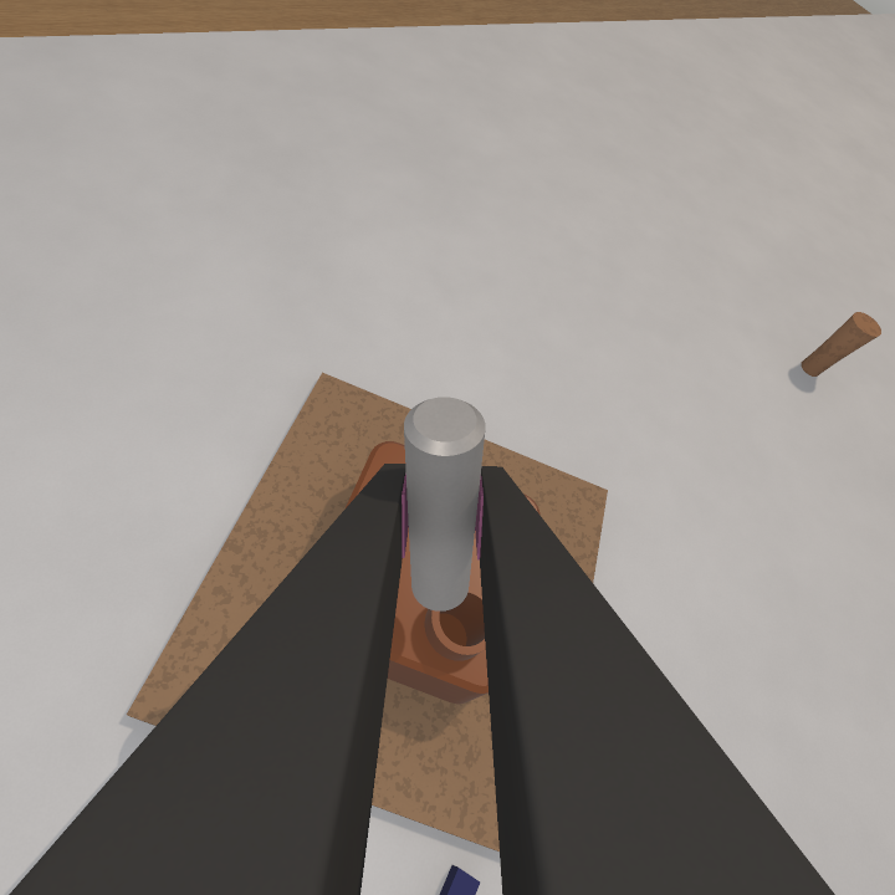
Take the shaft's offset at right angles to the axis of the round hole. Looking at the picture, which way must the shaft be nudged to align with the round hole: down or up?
Down
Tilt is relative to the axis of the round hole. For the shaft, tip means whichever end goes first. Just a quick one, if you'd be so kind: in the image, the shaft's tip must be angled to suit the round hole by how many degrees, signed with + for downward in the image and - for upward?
-11°
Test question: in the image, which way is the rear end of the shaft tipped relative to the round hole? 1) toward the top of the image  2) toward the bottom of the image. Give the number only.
1
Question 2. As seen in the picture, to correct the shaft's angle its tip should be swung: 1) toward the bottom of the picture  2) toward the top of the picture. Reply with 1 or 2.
2
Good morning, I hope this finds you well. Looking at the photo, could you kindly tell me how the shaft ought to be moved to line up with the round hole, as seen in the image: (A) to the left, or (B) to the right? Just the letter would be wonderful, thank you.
B
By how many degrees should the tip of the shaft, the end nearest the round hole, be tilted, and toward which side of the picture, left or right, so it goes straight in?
13° to the left
